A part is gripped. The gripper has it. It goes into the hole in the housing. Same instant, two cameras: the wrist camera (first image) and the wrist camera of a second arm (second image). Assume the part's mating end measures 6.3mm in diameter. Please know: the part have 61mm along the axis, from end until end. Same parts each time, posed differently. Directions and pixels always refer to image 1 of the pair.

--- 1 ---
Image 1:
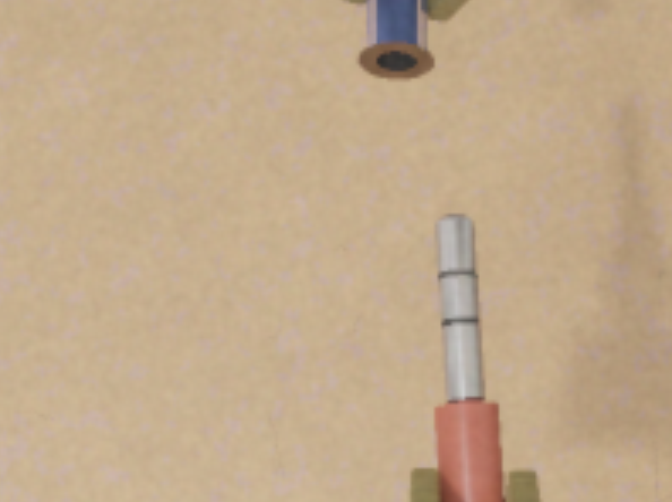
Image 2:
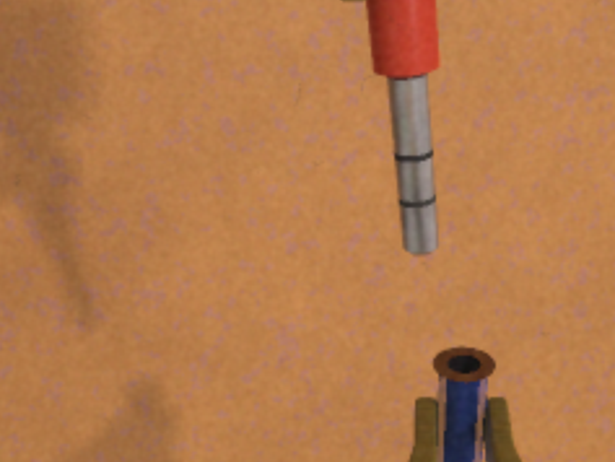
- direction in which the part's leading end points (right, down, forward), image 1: [-0.07, -1.00, 0.02]

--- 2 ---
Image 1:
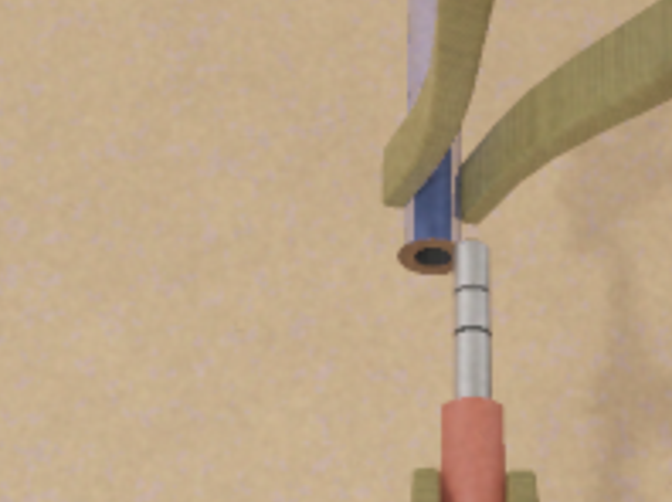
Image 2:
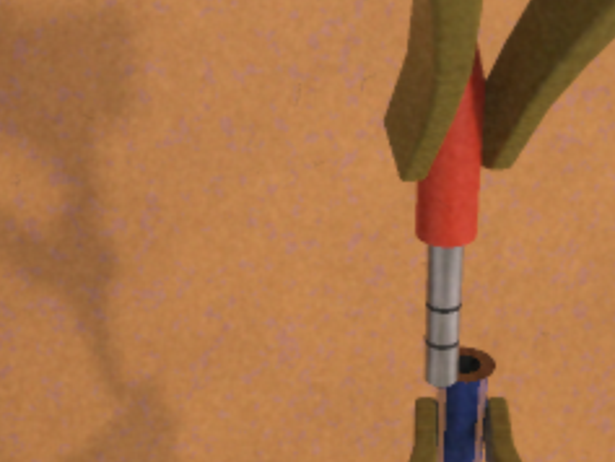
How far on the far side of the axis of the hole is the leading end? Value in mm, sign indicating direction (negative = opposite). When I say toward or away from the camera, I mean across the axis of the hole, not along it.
-4.0
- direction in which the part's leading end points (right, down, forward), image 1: [0.00, -0.95, 0.31]

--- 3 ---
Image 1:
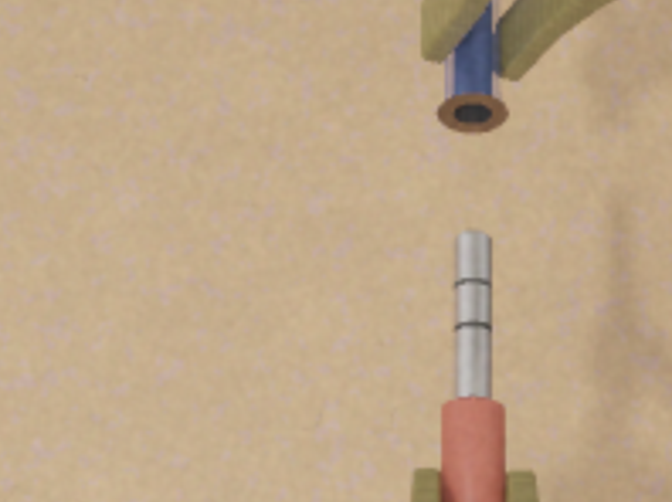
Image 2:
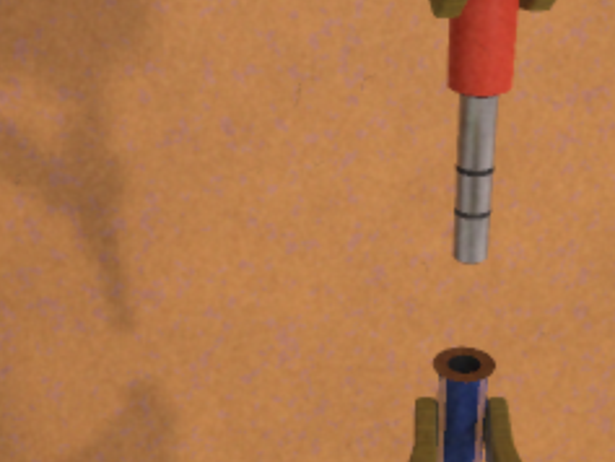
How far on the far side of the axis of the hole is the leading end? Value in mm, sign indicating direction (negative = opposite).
0.0
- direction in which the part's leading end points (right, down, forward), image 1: [0.00, -0.98, 0.22]

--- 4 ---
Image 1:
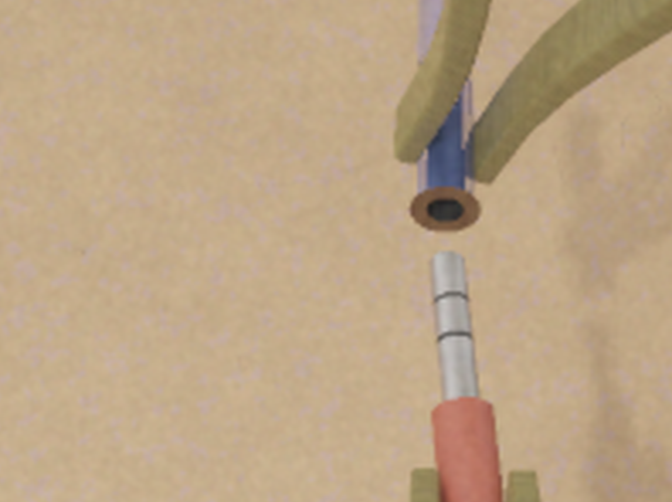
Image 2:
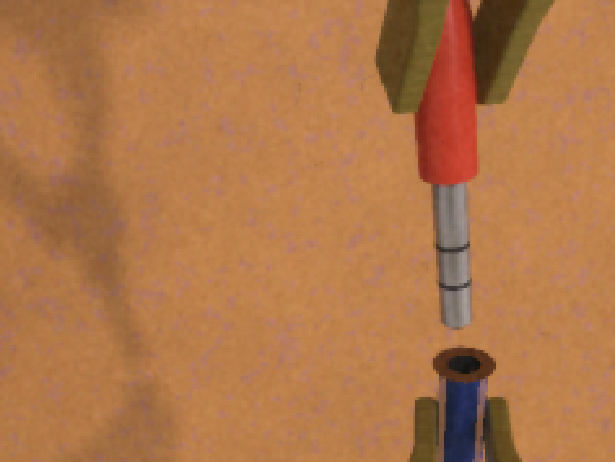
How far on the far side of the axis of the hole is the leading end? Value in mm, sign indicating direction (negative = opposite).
3.8
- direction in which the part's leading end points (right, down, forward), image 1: [-0.10, -0.92, 0.38]

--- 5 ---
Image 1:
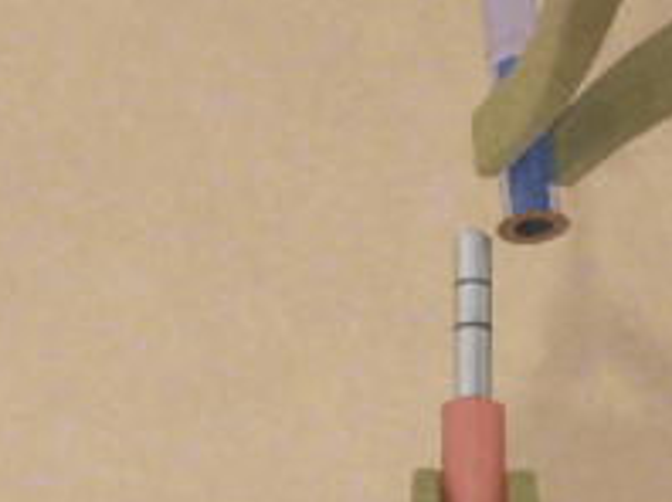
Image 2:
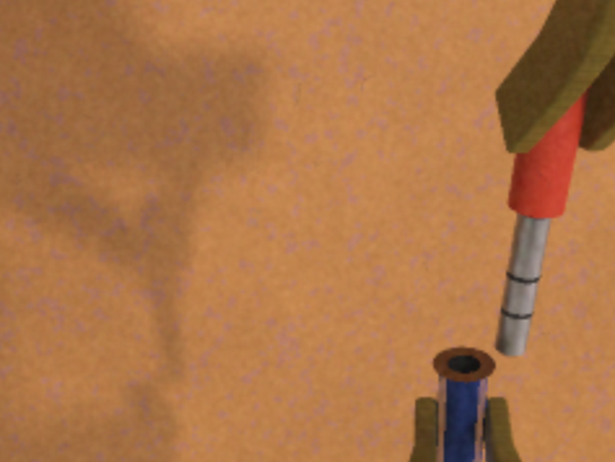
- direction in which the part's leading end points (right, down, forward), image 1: [0.00, -0.98, 0.22]
